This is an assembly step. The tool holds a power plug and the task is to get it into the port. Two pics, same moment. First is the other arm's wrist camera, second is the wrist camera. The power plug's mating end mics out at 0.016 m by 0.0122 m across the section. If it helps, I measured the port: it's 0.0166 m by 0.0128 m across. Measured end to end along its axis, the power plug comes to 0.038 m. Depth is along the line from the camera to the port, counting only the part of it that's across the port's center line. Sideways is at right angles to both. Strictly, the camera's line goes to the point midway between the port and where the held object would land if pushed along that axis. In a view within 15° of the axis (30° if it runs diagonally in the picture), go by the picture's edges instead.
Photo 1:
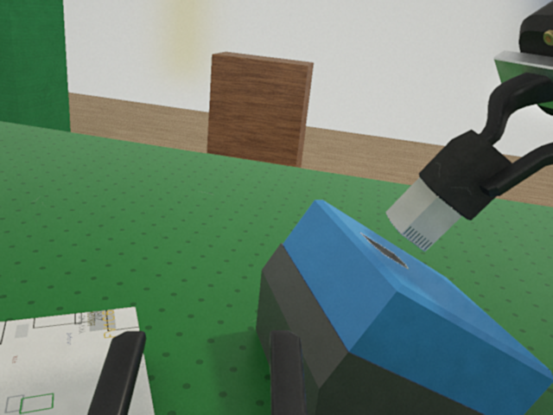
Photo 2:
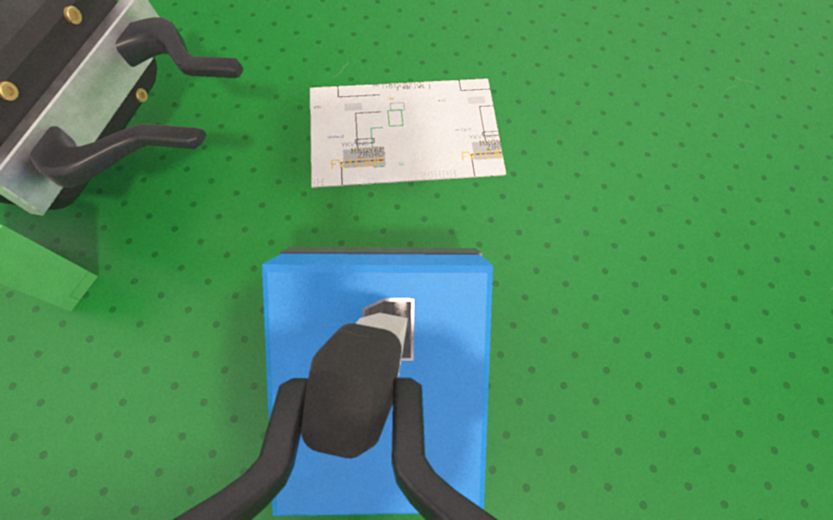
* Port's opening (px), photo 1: x=386, y=252
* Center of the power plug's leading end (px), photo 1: x=407, y=234
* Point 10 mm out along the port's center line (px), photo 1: x=404, y=228
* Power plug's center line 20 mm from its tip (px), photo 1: x=451, y=189
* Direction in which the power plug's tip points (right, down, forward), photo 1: [-0.62, 0.72, 0.31]
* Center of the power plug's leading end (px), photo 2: x=380, y=342
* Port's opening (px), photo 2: x=388, y=329
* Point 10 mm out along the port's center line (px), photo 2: x=387, y=341
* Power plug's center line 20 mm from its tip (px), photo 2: x=361, y=374
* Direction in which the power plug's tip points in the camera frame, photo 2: [0.13, -0.18, 0.98]
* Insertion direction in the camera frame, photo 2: [-0.03, -0.16, 0.99]
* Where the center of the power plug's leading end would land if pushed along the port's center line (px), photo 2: x=381, y=331
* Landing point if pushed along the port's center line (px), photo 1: x=390, y=255
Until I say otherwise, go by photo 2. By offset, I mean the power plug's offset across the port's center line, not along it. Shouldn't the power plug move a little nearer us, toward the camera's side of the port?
Yes
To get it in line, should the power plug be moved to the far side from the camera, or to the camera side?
To the camera side, 0.7 mm.
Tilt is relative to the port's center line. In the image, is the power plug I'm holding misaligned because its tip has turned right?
Yes
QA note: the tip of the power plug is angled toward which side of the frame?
Right
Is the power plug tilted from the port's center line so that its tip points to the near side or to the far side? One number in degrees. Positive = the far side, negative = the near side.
-2
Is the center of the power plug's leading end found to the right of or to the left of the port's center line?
Left
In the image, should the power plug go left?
No
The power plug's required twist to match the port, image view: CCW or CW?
CCW
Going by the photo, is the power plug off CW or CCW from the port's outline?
It's off 8° CW.
